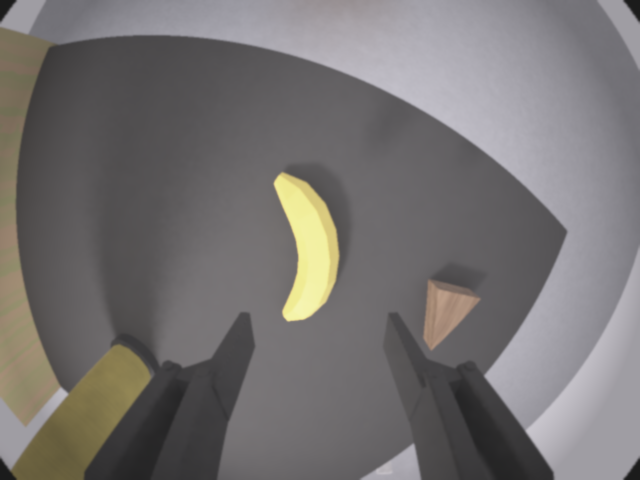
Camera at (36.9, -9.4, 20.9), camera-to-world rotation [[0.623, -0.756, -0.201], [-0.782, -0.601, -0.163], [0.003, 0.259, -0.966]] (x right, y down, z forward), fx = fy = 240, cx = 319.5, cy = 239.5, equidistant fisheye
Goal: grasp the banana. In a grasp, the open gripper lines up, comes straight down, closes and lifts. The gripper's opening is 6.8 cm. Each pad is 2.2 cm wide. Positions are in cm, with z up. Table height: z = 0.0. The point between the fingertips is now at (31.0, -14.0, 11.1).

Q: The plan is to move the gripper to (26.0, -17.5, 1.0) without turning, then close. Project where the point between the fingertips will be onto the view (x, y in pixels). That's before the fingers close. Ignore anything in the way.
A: (315, 320)

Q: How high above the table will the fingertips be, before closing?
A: 1.0 cm

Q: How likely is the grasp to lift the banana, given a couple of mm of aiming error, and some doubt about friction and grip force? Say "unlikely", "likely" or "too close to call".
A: too close to call

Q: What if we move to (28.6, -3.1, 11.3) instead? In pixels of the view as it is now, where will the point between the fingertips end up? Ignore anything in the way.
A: (128, 239)

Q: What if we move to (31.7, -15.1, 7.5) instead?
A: (339, 300)

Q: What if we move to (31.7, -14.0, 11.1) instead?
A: (327, 324)

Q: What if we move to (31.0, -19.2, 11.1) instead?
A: (388, 372)

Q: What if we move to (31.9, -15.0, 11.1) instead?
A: (345, 330)

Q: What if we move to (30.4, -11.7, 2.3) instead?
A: (292, 256)

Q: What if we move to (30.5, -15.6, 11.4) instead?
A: (336, 357)

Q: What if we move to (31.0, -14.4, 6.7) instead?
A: (323, 295)
